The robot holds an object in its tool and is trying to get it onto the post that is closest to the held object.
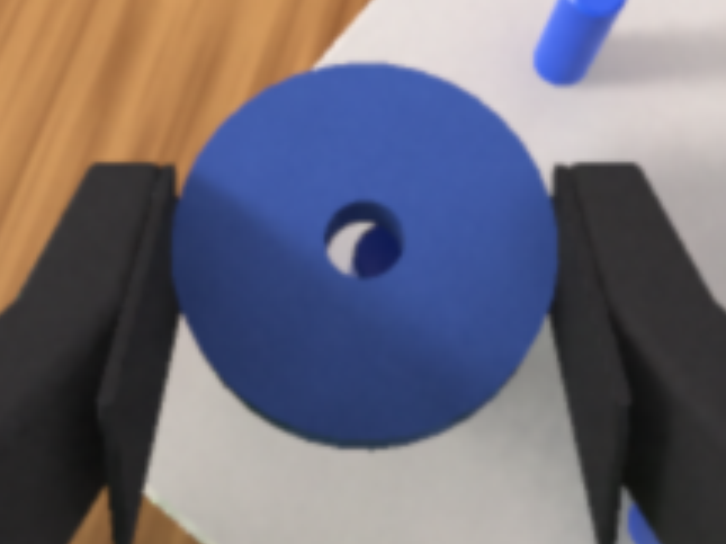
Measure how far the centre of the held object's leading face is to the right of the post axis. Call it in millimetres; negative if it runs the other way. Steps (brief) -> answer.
Bottom at [364, 259], post at [388, 255]
Gap along the axis ≈ 1.2 mm
Pushed straight on, it lands at [363, 262]
Its miss has a component of 21.8 px to the left
Scale that way ≈ 10.23 px/mm
Offset = 21.8 / 10.23 = 2.1 mm
=> -2.1
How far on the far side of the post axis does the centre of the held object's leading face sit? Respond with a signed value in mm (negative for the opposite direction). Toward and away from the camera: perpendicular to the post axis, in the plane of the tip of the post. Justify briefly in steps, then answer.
Bottom at [364, 259], post at [388, 255]
Gap along the axis ≈ 1.2 mm
Pushed straight on, it lands at [363, 262]
Its miss has a component of 13.3 px nearer to the camera
Scale that way ≈ 10.0 px/mm
Offset = 13.3 / 10.0 = 1.3 mm
=> -1.3
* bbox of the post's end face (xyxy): [358, 226, 418, 286]
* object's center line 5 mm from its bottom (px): [364, 245]
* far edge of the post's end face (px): [395, 227]
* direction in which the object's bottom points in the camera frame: [0.00, 0.43, 0.90]
